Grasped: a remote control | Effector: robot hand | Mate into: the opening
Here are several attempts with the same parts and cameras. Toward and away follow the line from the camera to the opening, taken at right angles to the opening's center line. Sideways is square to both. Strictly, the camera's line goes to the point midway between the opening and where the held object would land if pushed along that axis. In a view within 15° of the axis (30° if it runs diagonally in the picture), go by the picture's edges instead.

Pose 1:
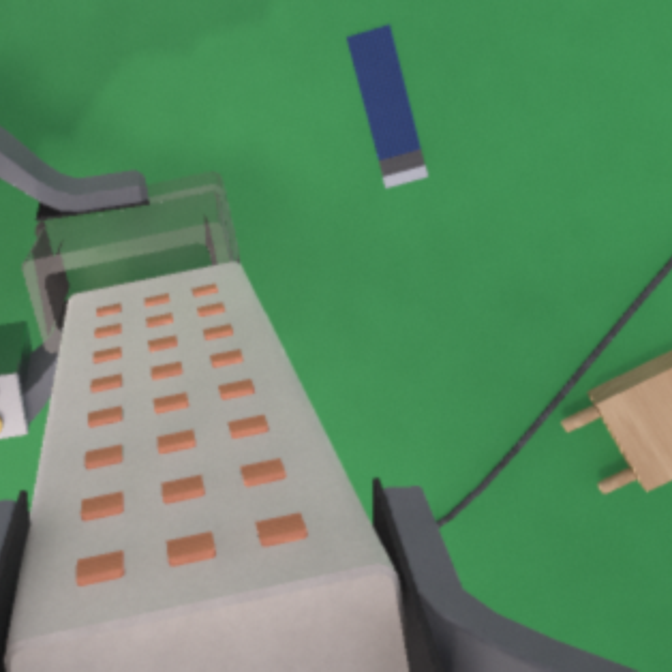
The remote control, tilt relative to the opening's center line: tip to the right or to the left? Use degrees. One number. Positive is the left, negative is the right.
+4
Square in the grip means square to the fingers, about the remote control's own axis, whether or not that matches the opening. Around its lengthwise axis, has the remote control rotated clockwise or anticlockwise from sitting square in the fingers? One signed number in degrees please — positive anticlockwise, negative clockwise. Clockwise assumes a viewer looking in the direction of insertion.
+8
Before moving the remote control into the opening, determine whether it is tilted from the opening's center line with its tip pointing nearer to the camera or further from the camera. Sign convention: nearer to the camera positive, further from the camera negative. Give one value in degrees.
-6
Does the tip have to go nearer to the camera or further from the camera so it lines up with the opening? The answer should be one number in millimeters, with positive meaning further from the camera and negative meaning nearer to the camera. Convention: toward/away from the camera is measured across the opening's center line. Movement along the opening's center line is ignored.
+2
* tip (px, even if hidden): (160, 309)
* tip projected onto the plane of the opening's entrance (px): (162, 284)
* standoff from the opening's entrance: 14 mm

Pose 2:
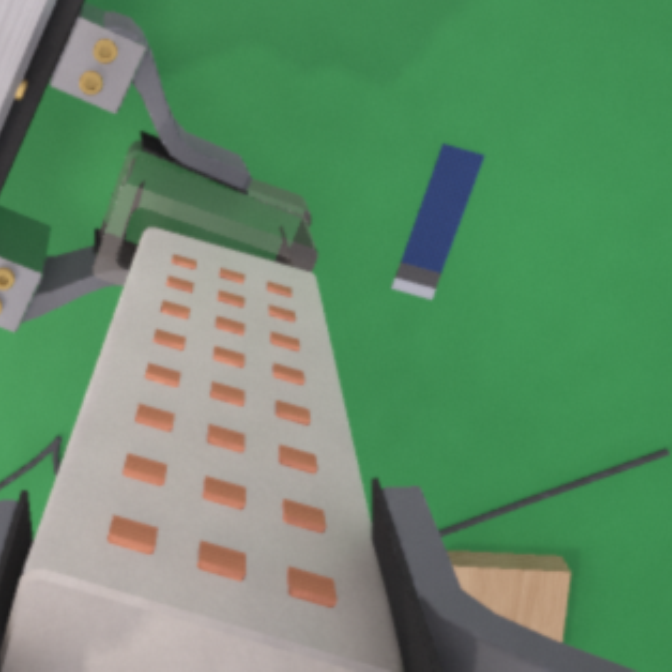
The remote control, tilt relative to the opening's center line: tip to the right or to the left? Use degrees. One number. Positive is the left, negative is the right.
-2
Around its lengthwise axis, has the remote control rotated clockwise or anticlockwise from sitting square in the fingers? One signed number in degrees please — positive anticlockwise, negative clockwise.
-19
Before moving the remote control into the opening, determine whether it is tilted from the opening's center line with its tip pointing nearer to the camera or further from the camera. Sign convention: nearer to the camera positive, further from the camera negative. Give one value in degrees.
-1
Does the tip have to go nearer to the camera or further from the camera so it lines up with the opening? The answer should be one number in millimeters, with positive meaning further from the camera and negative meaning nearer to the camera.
+1
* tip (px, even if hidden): (222, 280)
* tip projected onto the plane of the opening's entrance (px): (221, 260)
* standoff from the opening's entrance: 12 mm

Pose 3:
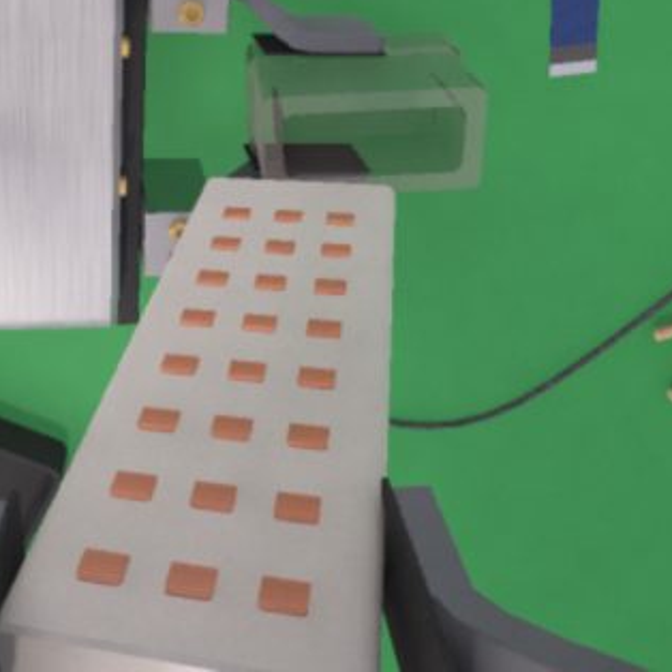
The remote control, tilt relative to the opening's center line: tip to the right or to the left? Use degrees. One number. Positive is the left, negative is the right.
-12
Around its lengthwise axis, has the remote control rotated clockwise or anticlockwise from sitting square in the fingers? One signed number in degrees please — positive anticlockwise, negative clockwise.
0
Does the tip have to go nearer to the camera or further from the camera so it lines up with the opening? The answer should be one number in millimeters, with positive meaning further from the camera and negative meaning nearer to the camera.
-2
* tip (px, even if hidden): (298, 212)
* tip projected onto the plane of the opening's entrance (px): (291, 183)
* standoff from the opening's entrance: 14 mm

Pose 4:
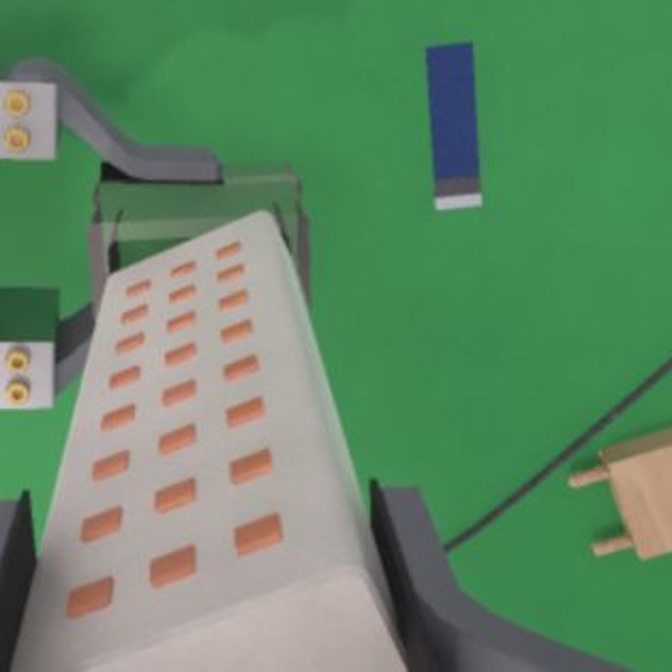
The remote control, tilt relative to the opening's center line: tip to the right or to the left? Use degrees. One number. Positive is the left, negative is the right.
0
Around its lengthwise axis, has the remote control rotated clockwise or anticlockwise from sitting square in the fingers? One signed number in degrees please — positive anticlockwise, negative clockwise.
+22
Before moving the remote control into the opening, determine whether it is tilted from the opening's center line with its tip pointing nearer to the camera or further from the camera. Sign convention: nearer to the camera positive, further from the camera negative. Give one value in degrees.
0
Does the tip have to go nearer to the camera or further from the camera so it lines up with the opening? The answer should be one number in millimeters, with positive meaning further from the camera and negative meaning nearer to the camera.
0
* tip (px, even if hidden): (199, 271)
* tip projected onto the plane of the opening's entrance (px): (199, 270)
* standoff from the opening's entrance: 0 mm

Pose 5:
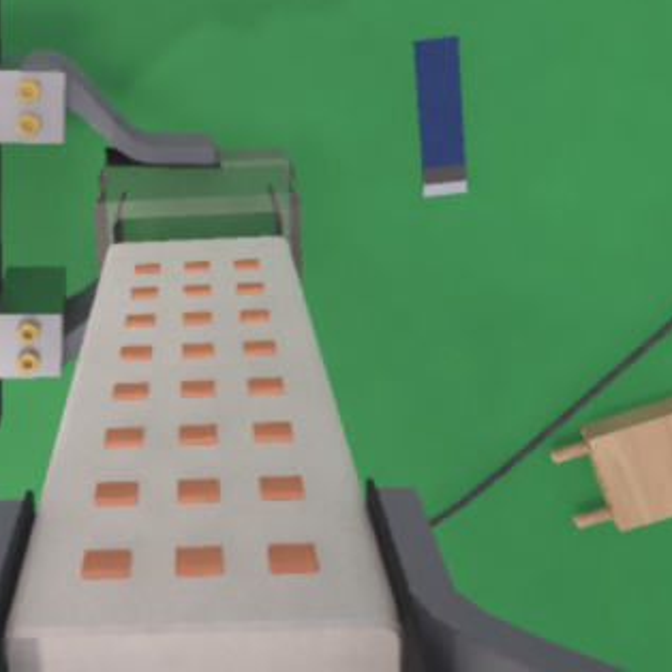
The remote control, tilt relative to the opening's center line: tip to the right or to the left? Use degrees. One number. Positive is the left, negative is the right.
0
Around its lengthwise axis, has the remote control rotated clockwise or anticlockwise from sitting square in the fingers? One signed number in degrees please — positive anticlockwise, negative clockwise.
0
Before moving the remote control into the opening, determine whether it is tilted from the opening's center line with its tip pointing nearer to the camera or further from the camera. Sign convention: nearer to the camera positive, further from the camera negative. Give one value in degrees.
0
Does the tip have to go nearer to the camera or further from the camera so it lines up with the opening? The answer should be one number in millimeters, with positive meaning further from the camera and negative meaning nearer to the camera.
0
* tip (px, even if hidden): (198, 271)
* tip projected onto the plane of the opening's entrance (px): (198, 246)
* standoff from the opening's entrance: 15 mm

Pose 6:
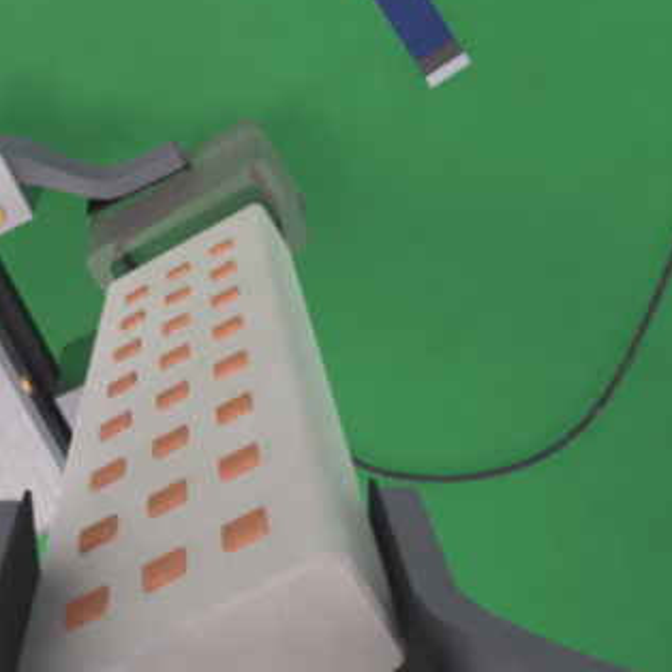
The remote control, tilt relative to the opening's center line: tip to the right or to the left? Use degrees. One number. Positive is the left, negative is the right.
0
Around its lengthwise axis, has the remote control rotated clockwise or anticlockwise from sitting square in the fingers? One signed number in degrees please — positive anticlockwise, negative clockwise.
+28
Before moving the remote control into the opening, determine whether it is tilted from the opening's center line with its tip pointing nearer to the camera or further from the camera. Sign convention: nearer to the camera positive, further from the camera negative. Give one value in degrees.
0
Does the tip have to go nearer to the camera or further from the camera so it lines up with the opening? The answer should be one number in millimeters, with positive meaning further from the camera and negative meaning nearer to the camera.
0
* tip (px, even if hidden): (198, 271)
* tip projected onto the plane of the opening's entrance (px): (198, 252)
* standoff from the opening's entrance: 11 mm

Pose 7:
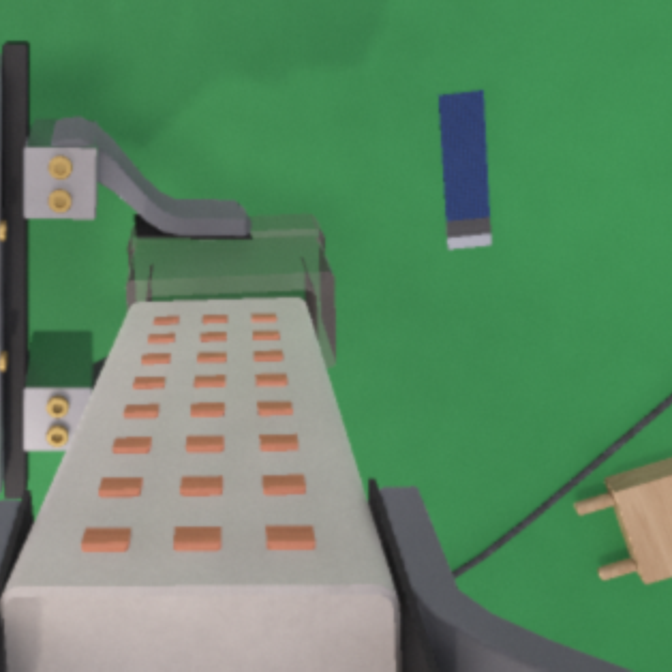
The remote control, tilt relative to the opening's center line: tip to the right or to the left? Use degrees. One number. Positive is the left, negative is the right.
-2
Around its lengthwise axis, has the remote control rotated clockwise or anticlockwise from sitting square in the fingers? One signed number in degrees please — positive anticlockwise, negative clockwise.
0
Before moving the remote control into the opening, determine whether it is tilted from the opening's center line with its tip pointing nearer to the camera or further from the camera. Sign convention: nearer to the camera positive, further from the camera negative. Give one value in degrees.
-9
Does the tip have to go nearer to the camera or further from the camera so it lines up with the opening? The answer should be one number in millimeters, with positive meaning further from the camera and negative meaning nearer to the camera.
+3
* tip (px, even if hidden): (218, 332)
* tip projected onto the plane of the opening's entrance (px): (217, 312)
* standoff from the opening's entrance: 10 mm

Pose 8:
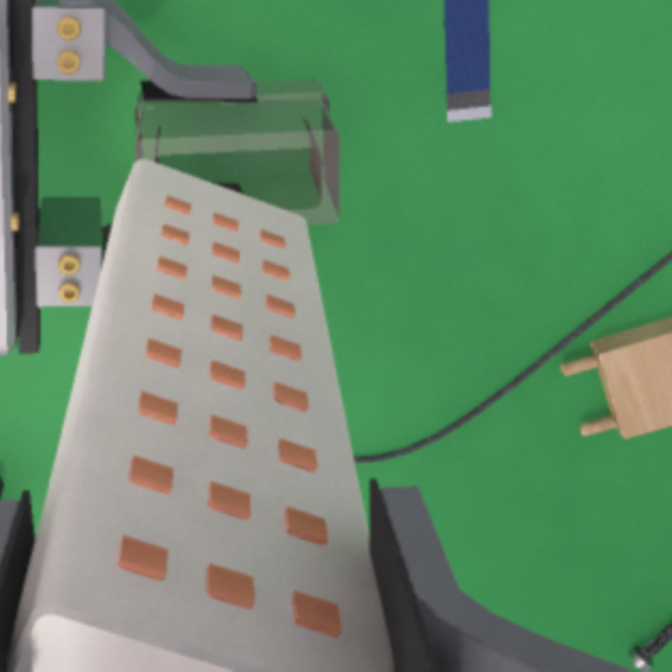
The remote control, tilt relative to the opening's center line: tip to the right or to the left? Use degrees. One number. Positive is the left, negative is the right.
-2
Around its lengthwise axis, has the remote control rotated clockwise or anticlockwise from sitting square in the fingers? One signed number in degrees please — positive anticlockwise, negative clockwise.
-24
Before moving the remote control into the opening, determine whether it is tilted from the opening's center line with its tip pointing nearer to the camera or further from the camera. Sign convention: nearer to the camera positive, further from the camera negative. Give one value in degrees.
+2
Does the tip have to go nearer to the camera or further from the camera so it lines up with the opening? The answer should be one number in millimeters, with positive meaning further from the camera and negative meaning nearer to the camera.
+2
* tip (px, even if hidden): (211, 216)
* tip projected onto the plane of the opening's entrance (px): (208, 175)
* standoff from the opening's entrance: 23 mm
